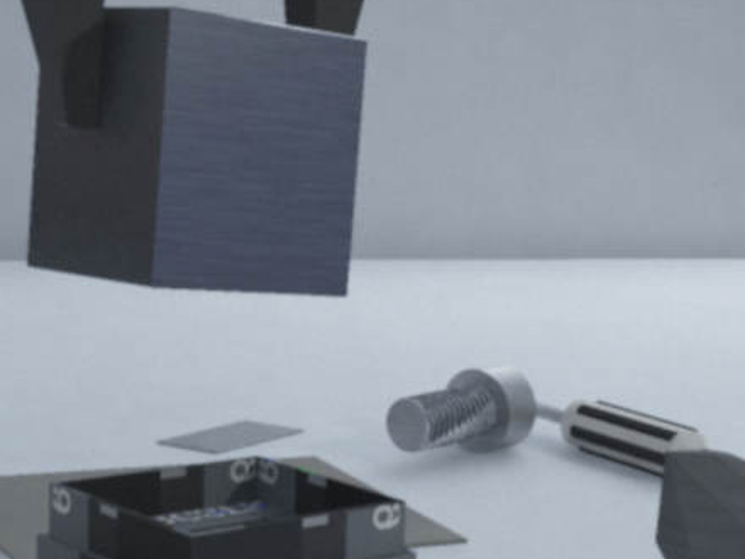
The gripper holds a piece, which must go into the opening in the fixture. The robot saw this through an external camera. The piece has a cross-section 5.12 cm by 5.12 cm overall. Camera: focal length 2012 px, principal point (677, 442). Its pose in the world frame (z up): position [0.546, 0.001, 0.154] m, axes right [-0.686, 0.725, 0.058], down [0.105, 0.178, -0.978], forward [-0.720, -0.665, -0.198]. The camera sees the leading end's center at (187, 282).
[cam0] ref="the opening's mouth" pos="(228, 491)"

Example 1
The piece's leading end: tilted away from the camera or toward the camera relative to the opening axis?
toward
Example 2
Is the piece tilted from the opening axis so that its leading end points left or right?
left
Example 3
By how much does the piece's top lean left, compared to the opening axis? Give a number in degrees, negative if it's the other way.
-3
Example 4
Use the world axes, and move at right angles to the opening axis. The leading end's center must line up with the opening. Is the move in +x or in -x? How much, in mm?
0.9 mm +x
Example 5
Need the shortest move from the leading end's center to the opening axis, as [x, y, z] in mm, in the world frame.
[0.9, 18.4, 0.0]
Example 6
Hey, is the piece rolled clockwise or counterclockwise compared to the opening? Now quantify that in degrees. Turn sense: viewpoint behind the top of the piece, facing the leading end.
0 degrees
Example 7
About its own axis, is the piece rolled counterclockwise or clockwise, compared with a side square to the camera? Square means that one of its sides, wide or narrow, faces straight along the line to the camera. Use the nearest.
counterclockwise
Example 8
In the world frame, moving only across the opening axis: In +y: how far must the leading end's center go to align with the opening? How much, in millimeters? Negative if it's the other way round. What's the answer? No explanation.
18.4
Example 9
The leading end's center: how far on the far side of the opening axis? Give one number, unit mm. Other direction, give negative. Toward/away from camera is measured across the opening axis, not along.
15.7
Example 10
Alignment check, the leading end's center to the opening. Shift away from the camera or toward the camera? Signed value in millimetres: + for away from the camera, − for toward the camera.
-15.7
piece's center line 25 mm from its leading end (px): (195, 172)
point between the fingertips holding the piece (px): (199, 128)
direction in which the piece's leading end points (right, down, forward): [-0.10, 0.99, 0.11]
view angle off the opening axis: 77 degrees
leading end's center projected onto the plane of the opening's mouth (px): (185, 475)
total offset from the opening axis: 18.4 mm
